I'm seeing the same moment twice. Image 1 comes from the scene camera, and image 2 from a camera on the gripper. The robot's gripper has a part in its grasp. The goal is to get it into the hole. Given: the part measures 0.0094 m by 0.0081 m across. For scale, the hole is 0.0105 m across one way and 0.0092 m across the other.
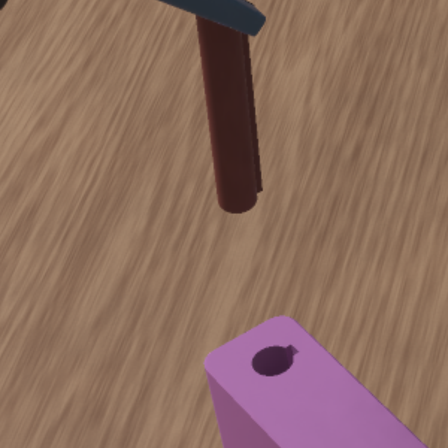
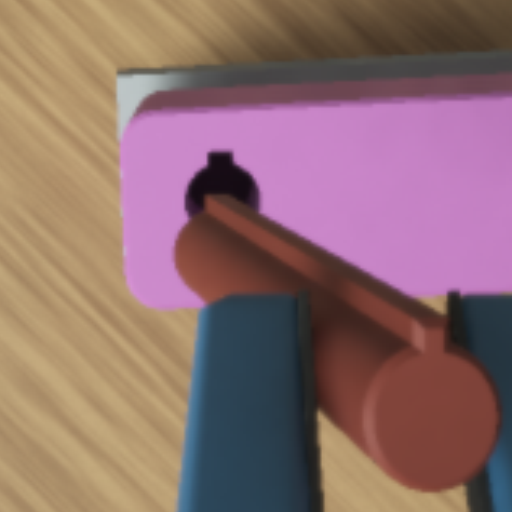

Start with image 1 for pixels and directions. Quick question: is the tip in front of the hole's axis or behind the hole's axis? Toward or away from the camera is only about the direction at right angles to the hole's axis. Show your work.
Tip at (237, 200), hole at (272, 360)
Gap along the axis ≈ 45.4 mm
Pushed straight in, it lands at (269, 356)
Its miss has a component of 4.7 px away from the viewer
Scale that way ≈ 3.21 px/mm
Offset = 4.7 / 3.21 = 1.5 mm
Answer: behind
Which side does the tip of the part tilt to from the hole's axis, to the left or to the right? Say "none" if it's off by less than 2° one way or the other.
left
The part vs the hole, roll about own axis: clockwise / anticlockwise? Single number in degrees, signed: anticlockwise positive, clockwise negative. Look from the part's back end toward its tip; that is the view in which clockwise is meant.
-3
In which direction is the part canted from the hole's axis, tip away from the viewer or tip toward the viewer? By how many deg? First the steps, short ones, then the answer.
Tip at (237, 200)
30 mm back along its center line: (226, 97)
If it were straight, that would be at (214, 83)
The difference has a component of 14.5 px toward the viewer
At about 3.11 px/mm, that's 14.5 / 3.11 = 4.7 mm
Its back end leans asin(4.7 / 30) = 9° that way, so its tip points away from the viewer
Answer: away, 9°
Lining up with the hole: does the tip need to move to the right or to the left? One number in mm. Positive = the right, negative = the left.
0.5
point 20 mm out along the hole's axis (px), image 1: (259, 294)
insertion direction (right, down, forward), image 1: [0.08, 0.75, 0.66]
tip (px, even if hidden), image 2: (215, 252)
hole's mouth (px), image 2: (222, 201)
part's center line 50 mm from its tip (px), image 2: (352, 356)
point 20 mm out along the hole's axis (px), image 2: (226, 220)
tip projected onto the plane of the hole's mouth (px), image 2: (209, 200)
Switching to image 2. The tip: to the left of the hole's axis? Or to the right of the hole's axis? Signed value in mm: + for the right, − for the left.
-1.6
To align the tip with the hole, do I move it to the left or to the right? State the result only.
right
